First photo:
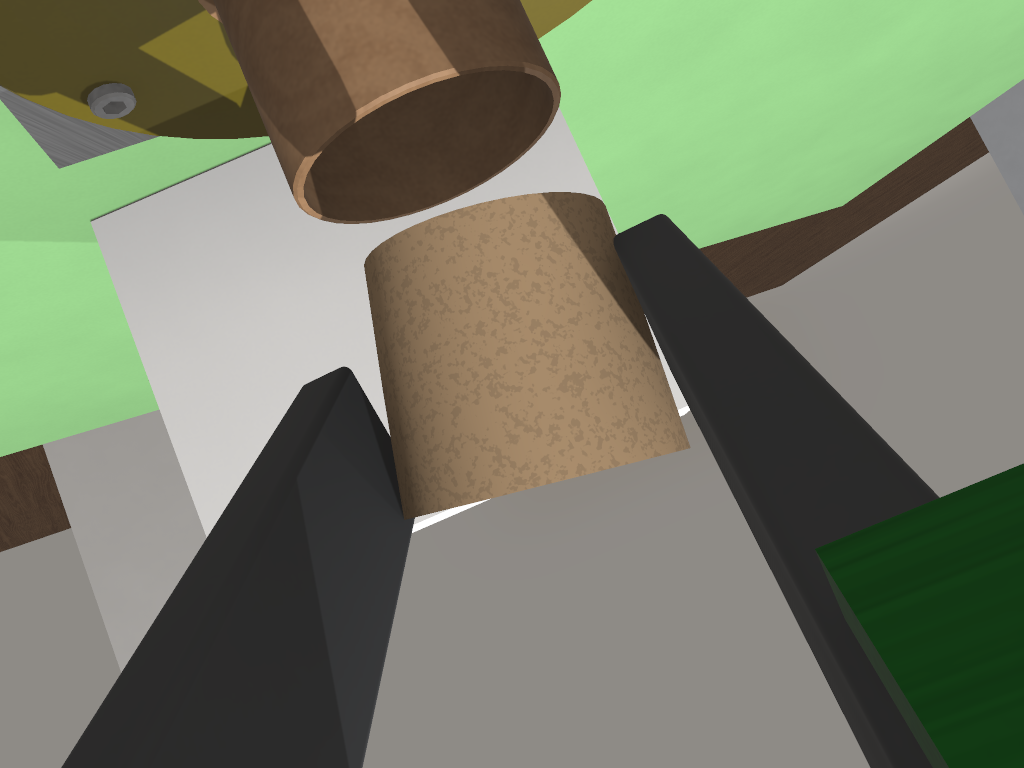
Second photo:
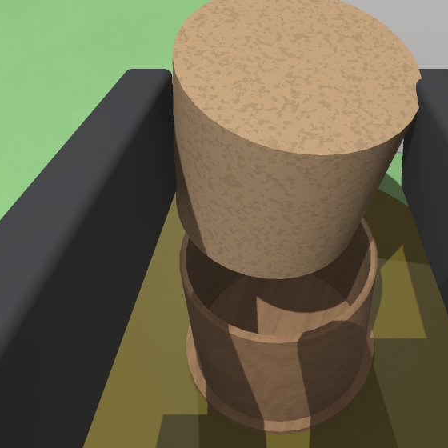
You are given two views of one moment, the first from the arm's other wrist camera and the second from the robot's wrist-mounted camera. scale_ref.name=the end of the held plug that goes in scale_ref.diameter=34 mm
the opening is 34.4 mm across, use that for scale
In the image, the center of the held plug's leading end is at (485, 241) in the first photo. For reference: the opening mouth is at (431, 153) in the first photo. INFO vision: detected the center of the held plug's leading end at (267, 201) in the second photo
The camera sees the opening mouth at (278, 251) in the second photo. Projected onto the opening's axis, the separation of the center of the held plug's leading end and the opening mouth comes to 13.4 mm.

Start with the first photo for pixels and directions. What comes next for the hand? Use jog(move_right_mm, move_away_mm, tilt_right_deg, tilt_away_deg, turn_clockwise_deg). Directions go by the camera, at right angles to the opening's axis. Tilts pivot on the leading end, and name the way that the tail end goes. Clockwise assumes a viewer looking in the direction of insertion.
jog(-1.8, -0.8, 9, -2, 0)
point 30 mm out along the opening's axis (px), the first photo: (523, 363)
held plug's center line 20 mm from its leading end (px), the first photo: (524, 392)
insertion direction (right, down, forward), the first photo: [-0.39, -0.91, 0.15]
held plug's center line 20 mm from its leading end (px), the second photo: (286, 120)
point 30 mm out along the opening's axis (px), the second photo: (276, 140)
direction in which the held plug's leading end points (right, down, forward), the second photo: [-0.17, 0.69, 0.71]
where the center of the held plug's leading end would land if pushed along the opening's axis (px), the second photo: (269, 246)
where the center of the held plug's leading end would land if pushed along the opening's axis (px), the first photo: (445, 149)
